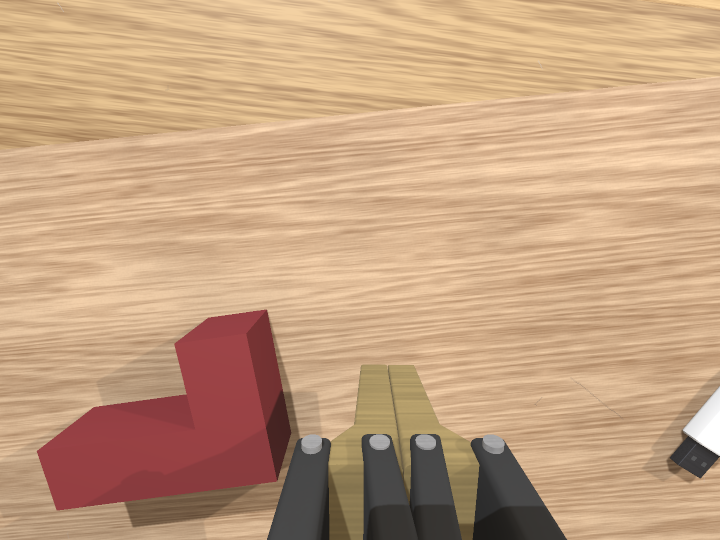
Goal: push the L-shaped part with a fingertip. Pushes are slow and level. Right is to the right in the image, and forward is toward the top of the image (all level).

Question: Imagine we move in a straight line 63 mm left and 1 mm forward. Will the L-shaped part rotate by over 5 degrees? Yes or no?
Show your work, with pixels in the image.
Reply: The push goes from (386, 396) to (202, 393).
In the image, it goes mostly left.
The center of mass is at (192, 420). Projected to the push's height, it's at (182, 433).
The push's line passes above the center of mass.
Pushing left, above the center of mass, turns it counterclockwise.
Answer: Yes

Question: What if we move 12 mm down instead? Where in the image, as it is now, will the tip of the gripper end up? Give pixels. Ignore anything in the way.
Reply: (384, 379)
